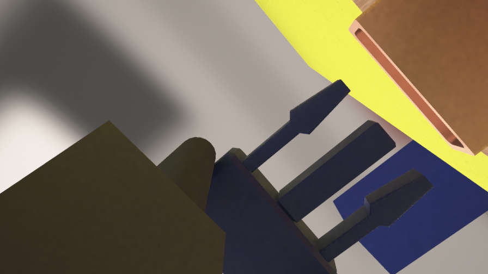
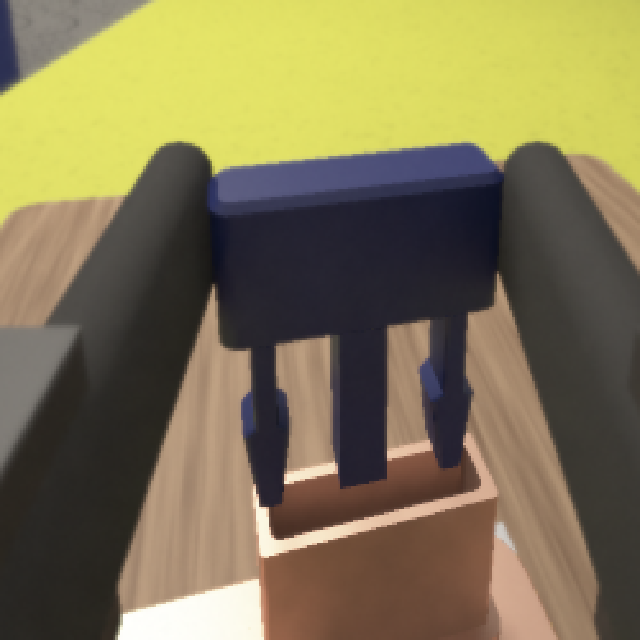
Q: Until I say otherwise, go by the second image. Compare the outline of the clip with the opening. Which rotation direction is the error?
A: Clockwise
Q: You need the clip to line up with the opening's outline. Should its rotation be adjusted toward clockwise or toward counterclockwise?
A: It should be adjusted toward counterclockwise.
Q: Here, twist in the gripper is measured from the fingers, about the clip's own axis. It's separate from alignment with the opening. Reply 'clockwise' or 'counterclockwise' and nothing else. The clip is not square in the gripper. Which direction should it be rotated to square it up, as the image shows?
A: clockwise
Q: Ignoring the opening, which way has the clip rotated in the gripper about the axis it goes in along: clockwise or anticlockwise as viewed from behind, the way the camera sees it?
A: anticlockwise
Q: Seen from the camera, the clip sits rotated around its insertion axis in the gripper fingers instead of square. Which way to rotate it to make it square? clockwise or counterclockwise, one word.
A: clockwise
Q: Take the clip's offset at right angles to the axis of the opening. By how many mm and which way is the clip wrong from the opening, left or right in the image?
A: 2 mm left
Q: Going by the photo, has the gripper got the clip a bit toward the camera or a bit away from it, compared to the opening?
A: A bit toward the camera, 4 mm.
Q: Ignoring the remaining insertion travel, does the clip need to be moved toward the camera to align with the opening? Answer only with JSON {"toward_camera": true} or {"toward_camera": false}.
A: {"toward_camera": false}
